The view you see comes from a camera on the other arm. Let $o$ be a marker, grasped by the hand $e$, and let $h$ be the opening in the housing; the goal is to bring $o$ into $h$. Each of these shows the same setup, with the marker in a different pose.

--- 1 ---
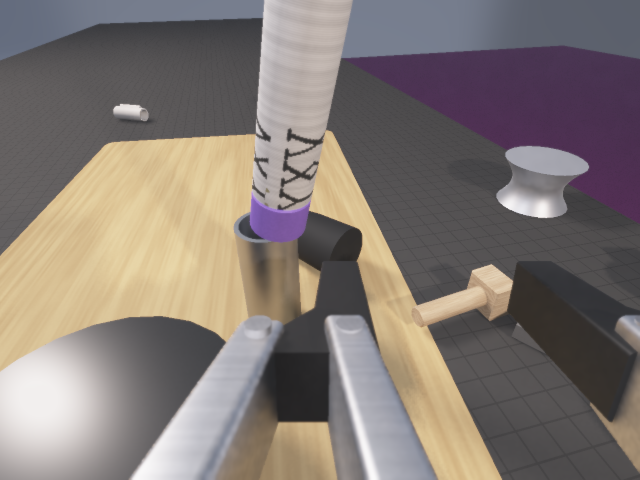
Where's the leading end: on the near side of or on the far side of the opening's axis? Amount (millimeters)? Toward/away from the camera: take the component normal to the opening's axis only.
9 mm to the near side
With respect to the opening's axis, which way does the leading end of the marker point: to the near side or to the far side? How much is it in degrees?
10.9° to the far side
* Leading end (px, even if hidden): (277, 224)

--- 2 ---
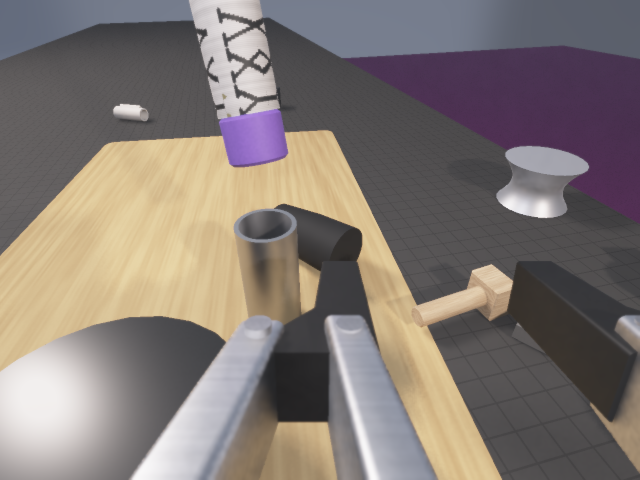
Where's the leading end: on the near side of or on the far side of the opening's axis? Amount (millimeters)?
4 mm to the near side
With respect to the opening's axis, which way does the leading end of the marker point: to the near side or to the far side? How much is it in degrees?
15.4° to the near side
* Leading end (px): (259, 161)

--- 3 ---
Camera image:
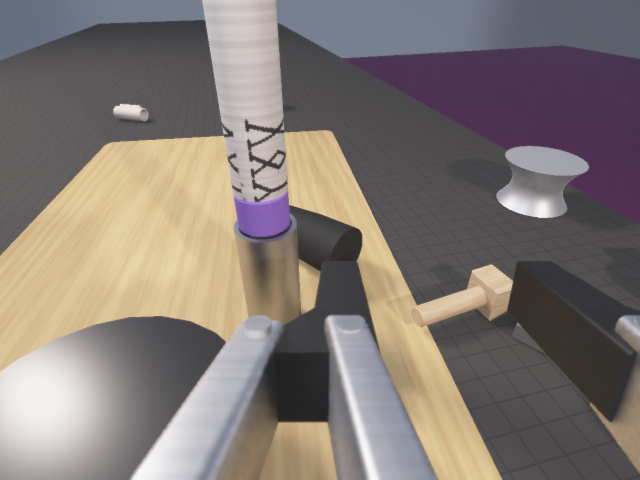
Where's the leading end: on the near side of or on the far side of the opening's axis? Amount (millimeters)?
0 mm
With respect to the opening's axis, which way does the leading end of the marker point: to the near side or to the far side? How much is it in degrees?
0.3° to the near side
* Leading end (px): (264, 224)

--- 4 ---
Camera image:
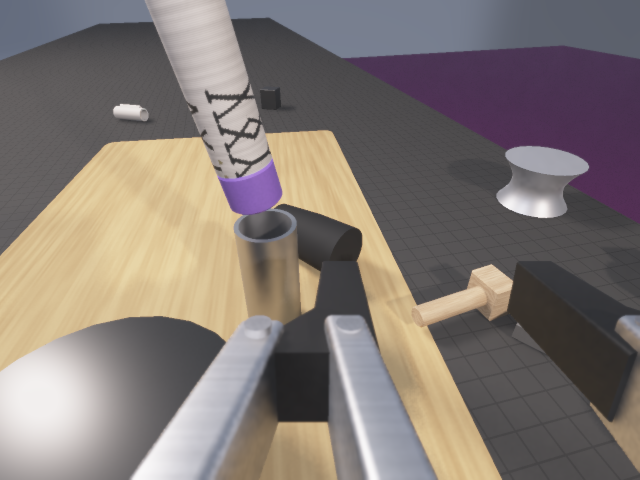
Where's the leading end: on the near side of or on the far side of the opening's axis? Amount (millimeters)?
1 mm to the near side
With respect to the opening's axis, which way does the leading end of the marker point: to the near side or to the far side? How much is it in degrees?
0.8° to the far side
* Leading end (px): (257, 201)

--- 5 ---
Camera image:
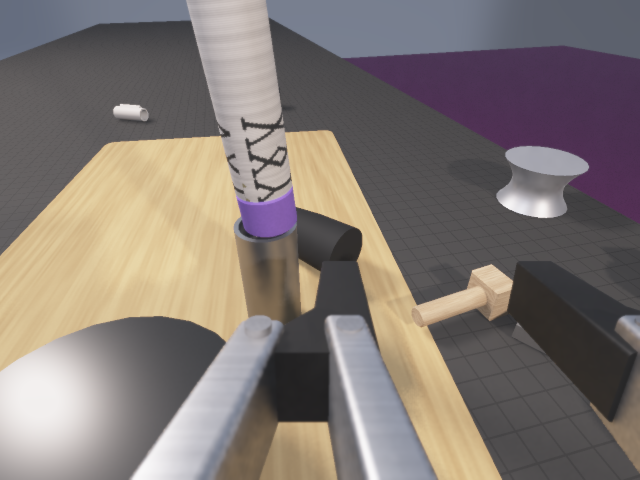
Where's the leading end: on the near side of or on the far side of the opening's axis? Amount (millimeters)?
4 mm to the near side
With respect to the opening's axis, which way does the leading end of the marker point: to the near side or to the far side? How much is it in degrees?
2.0° to the far side
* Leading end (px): (270, 223)

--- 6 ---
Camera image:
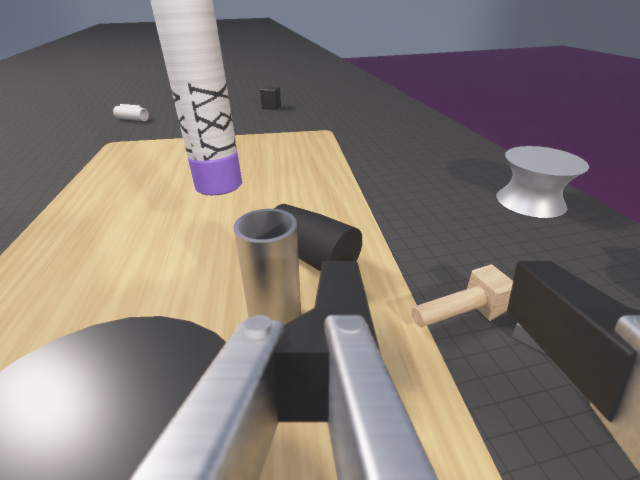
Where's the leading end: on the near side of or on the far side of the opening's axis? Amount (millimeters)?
24 mm to the far side
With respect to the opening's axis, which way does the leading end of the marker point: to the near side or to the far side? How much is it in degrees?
4.0° to the near side
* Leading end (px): (219, 187)

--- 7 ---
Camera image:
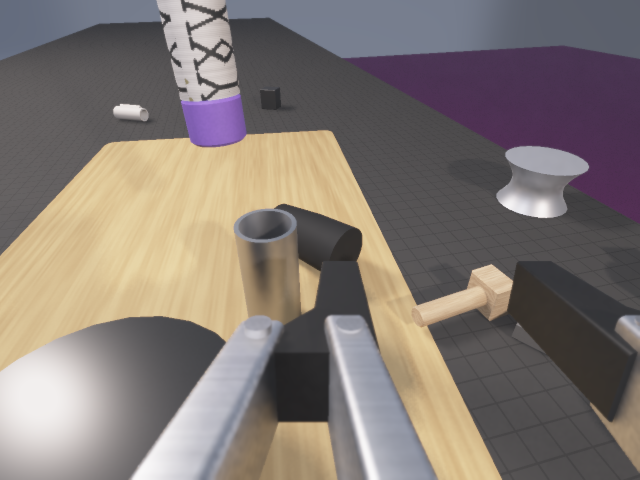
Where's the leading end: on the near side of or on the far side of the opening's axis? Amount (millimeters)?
11 mm to the far side
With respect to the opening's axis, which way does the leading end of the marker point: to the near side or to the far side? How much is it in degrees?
4.2° to the near side
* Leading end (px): (219, 139)

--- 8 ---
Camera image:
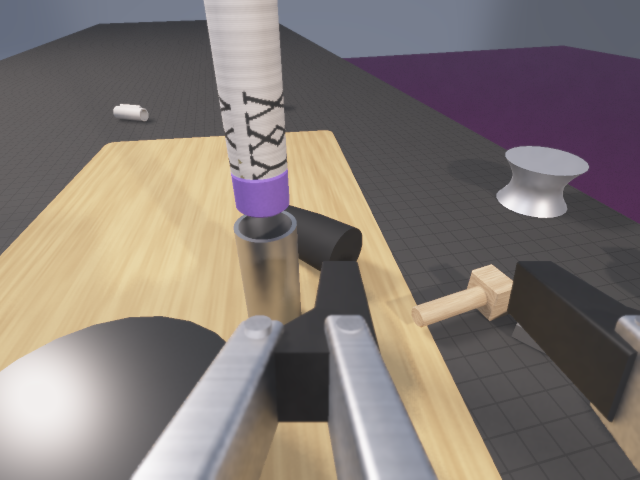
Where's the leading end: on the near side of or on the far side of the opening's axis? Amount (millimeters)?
0 mm
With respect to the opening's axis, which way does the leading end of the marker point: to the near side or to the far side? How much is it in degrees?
0.0°
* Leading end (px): (263, 205)
